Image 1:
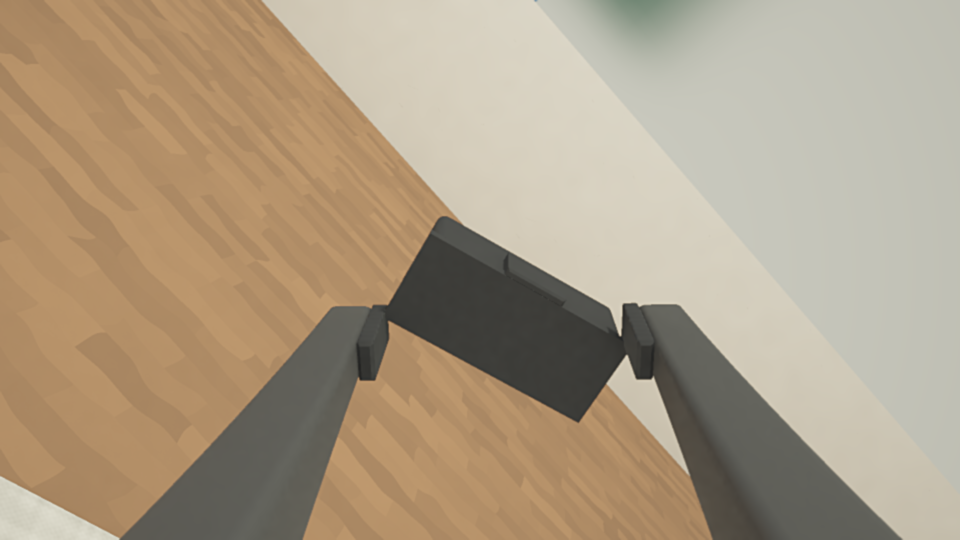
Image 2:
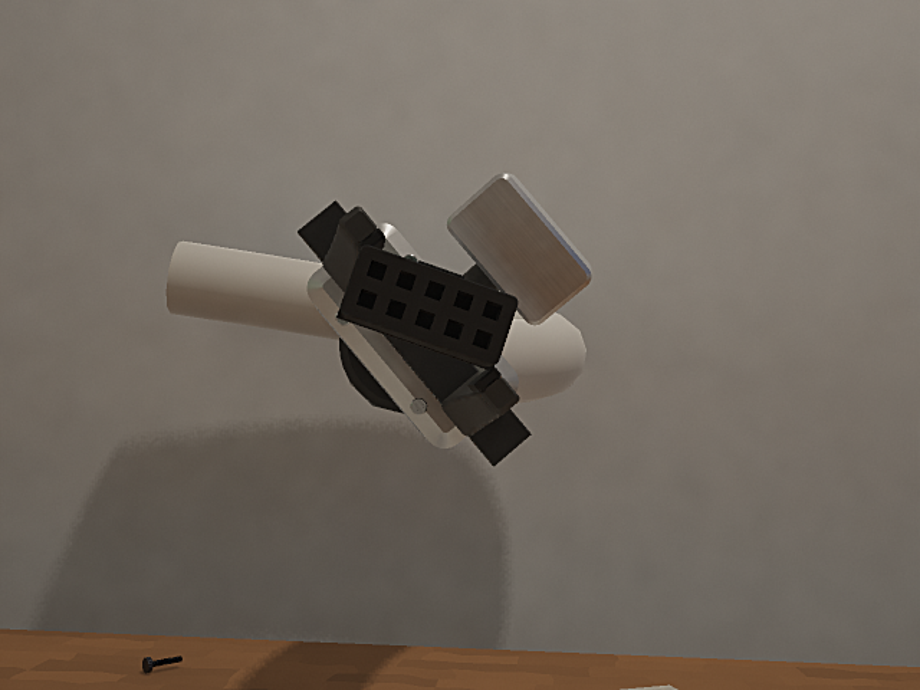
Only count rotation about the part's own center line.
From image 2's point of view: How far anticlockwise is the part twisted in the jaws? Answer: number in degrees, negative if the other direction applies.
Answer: 31
